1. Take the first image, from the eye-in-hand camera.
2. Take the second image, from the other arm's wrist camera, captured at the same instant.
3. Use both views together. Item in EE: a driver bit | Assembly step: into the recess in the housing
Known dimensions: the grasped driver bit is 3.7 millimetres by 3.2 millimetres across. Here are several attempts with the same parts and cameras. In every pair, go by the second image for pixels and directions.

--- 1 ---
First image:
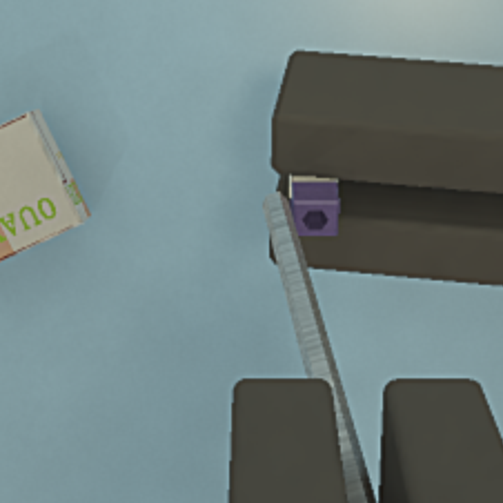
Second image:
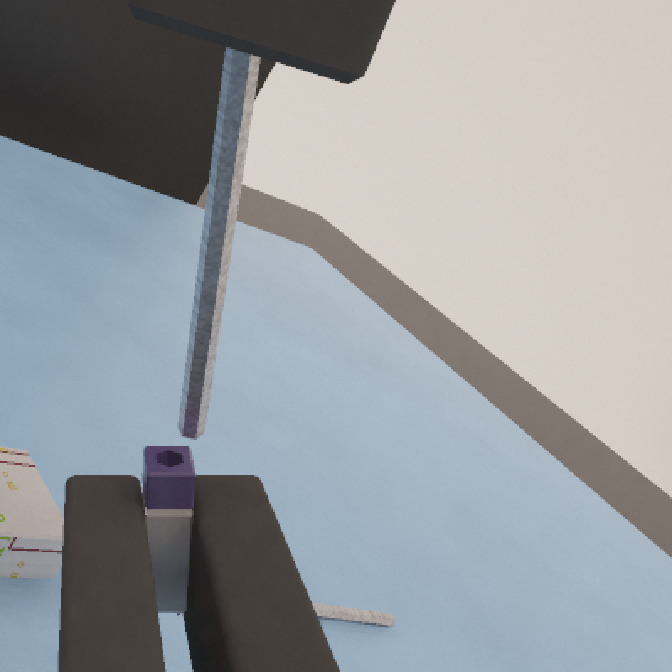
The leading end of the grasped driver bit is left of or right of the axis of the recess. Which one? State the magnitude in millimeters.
2.6 mm right
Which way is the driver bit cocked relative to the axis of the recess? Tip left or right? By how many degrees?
3° left
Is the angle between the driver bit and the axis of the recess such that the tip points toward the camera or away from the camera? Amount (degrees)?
7° away
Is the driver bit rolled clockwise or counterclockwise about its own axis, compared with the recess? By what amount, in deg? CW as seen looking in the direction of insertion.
15° counterclockwise
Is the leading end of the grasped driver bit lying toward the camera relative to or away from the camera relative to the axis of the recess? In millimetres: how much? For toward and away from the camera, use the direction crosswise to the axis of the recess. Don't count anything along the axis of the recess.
6.3 mm away

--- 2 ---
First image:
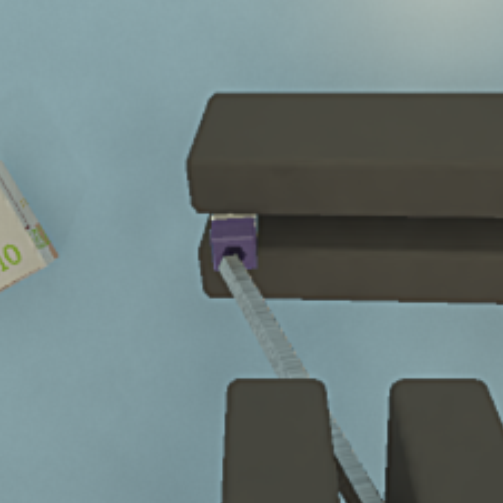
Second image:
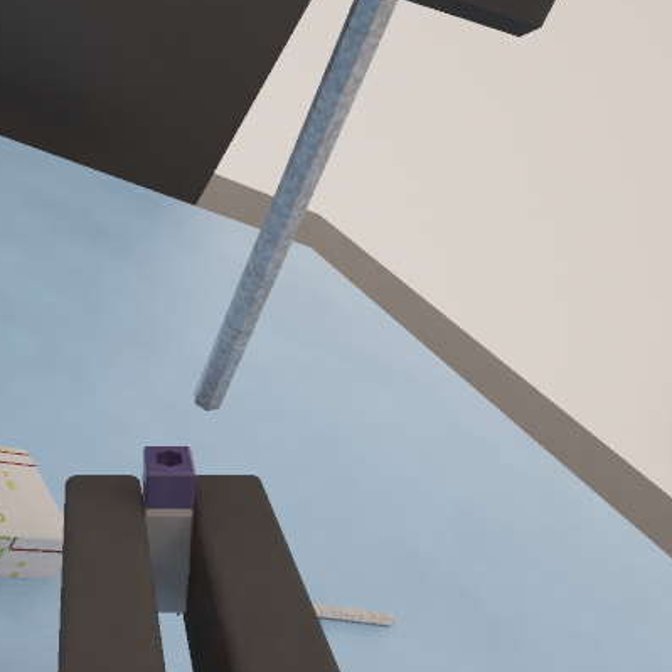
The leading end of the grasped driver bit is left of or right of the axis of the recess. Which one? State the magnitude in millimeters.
4.2 mm right
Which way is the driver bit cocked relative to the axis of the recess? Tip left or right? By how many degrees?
14° left
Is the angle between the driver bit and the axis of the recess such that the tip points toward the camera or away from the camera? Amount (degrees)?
13° away
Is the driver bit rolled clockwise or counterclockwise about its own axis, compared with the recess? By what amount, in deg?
3° clockwise

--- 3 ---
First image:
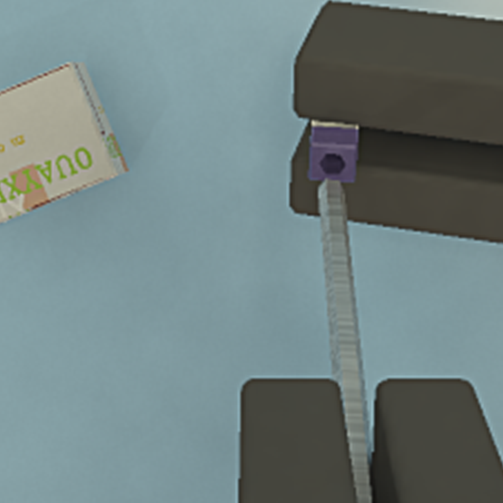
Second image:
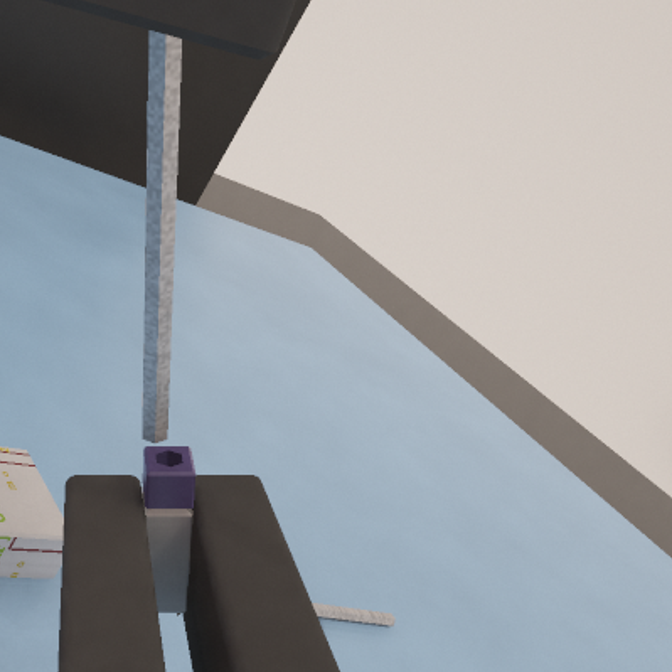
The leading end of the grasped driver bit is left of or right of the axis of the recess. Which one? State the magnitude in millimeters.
2.0 mm left
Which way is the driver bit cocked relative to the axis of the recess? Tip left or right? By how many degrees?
1° right
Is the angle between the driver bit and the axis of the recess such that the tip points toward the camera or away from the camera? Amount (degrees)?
5° away
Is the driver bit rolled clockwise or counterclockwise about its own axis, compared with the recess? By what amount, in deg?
3° clockwise
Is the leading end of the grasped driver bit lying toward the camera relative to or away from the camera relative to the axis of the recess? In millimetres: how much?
0.2 mm toward

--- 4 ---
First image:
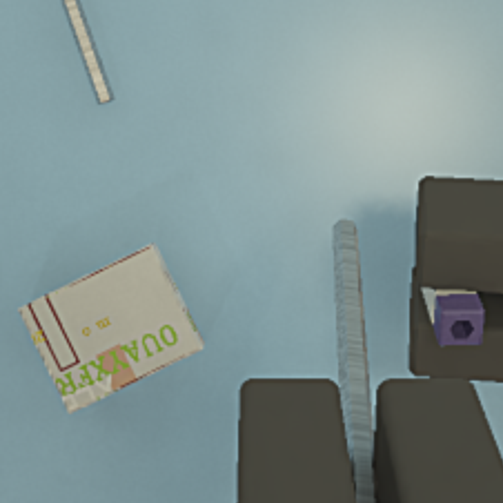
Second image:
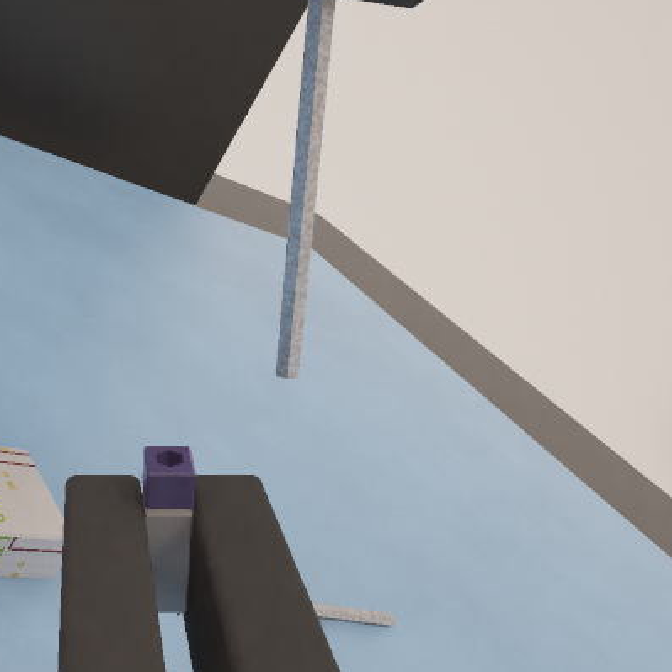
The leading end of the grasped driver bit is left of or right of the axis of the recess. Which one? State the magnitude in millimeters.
14.8 mm right
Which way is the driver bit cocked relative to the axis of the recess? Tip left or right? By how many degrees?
1° right
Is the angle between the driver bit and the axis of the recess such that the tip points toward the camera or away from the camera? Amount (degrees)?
4° toward
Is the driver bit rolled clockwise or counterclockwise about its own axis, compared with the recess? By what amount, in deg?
10° clockwise
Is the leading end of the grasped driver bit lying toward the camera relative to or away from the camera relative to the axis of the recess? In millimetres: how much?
22.1 mm away

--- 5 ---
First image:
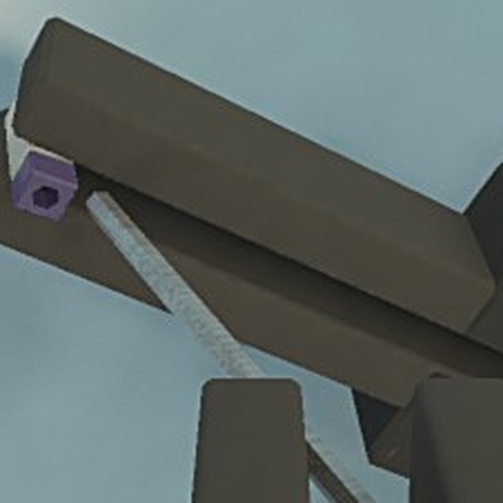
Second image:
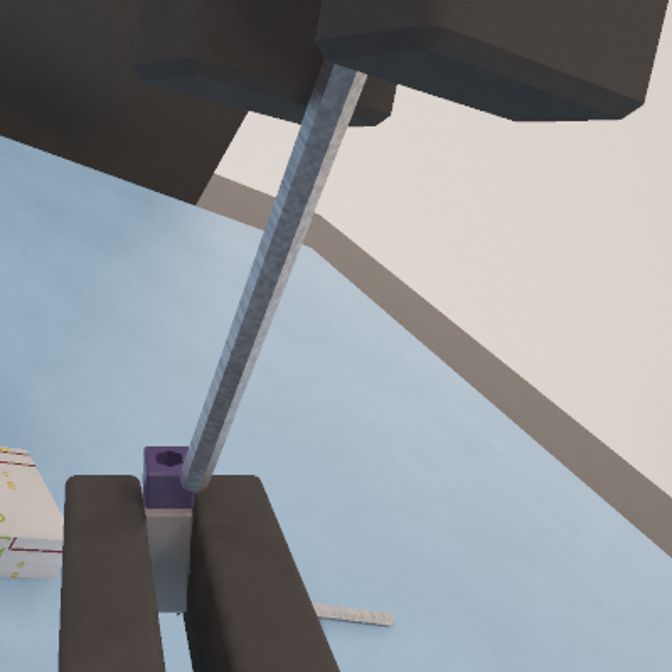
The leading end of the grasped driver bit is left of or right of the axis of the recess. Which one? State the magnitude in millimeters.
3.1 mm right
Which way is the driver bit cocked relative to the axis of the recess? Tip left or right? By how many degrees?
10° left
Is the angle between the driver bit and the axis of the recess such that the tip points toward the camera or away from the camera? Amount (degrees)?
17° away
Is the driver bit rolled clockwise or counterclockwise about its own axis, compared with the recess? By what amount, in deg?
11° counterclockwise
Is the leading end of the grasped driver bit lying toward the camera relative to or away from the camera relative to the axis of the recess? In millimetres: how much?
6.0 mm toward
